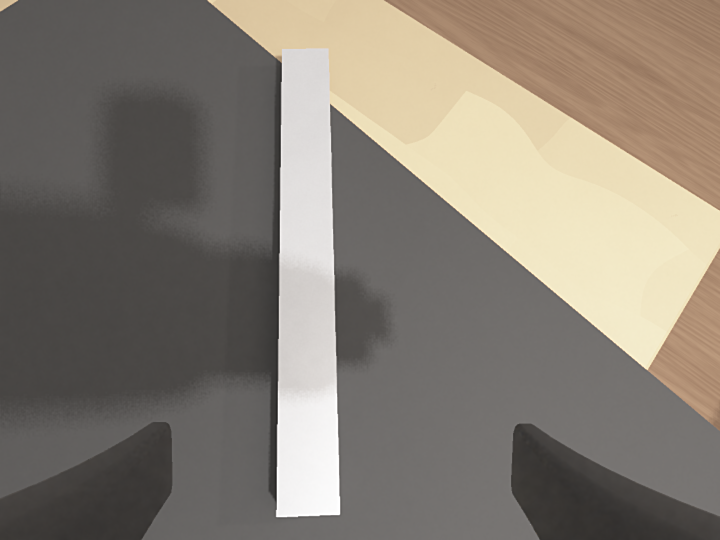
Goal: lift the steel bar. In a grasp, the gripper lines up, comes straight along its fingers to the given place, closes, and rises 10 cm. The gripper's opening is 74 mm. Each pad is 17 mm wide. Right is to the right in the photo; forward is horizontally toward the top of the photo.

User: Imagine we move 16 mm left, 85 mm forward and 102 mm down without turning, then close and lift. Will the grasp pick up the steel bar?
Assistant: Yes

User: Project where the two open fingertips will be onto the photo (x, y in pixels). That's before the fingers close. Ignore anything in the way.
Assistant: (227, 255) and (391, 257)
